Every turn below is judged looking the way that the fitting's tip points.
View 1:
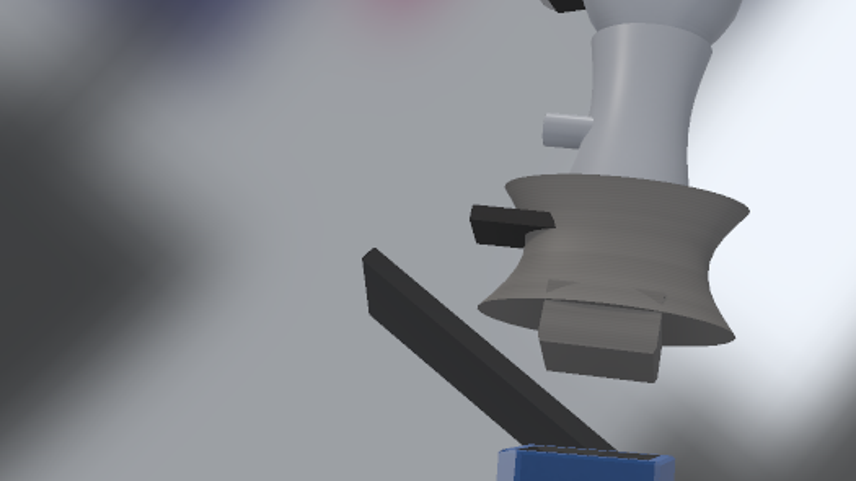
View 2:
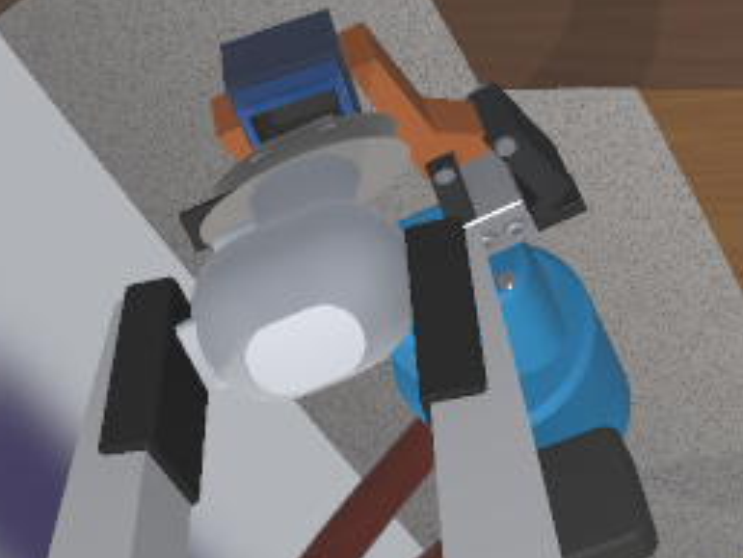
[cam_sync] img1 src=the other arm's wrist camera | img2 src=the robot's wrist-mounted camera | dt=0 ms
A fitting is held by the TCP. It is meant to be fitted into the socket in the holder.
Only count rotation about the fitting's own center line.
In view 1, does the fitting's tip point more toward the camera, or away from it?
toward
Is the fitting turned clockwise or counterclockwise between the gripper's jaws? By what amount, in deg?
counterclockwise, 9°
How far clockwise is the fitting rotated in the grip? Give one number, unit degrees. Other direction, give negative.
-9
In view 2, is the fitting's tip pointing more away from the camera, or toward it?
away
